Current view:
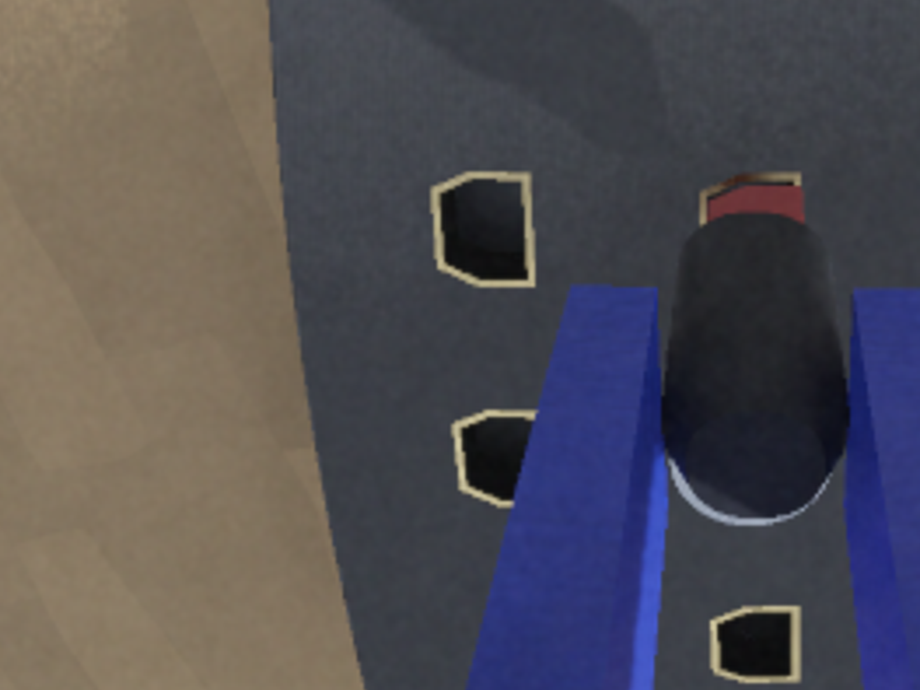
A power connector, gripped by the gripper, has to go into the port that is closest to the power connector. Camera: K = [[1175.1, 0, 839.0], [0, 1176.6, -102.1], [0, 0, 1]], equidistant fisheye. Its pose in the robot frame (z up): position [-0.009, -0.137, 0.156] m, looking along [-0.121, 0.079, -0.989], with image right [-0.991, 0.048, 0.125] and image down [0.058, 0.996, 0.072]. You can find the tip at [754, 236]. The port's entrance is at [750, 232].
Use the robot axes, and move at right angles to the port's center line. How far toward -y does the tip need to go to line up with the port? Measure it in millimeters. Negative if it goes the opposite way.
-3.5
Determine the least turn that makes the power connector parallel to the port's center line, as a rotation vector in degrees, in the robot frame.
[8, -4, 0]
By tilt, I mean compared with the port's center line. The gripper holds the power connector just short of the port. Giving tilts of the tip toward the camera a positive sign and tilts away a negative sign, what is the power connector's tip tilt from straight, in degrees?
+7°
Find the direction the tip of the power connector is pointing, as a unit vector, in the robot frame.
[-0.07, -0.13, -0.99]
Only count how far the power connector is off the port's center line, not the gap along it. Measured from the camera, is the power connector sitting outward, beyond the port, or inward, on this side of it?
Inward
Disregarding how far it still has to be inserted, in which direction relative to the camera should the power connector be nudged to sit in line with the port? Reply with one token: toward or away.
away
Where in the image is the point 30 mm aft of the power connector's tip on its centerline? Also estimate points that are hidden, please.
[754, 396]
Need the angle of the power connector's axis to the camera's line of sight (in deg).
28 degrees
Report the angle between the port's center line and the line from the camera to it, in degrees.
21 degrees
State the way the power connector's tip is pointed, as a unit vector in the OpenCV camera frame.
[-0.06, -0.21, 0.98]
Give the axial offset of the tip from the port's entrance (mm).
10.6 mm
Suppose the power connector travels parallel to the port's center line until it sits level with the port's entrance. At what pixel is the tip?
[749, 205]
